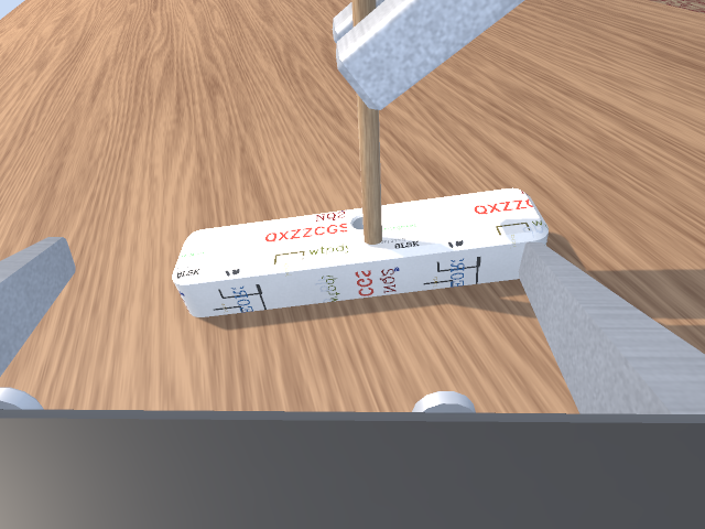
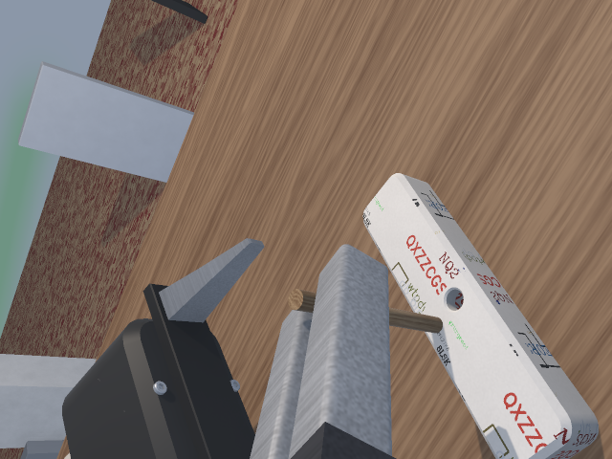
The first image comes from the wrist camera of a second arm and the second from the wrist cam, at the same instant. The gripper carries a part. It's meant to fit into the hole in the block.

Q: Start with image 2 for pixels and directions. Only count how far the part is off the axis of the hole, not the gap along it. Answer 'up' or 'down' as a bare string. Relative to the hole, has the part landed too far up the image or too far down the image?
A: down
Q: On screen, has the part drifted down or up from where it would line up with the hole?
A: Down
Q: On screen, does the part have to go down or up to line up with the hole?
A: Up
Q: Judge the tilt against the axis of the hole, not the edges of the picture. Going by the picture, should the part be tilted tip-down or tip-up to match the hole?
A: tip-up
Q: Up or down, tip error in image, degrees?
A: Down 2°
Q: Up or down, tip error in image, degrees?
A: Down 2°
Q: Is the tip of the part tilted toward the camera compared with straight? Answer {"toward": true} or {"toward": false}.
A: {"toward": false}
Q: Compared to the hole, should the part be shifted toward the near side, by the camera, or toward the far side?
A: Toward the near side, 5 mm.
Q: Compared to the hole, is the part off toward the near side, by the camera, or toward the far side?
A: Toward the far side, 5 mm.
